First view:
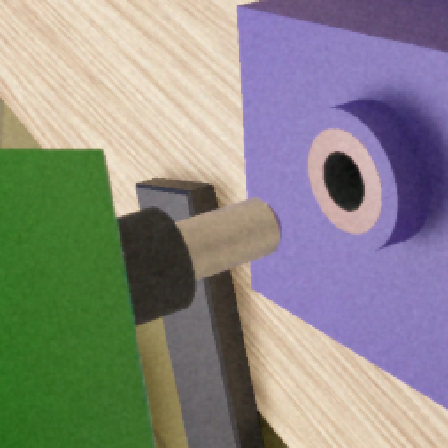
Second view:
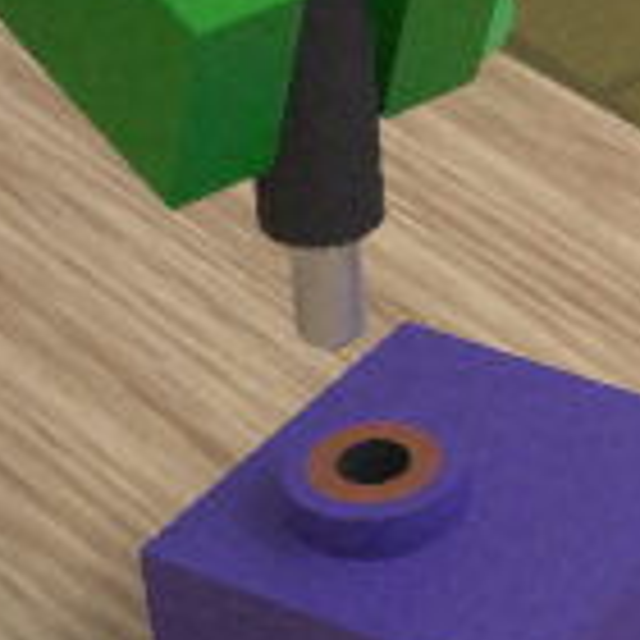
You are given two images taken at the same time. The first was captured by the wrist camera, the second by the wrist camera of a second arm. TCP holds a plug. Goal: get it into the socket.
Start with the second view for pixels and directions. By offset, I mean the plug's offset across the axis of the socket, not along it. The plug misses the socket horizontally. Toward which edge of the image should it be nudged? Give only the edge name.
right

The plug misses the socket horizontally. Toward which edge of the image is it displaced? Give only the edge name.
left

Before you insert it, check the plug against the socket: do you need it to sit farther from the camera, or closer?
Closer
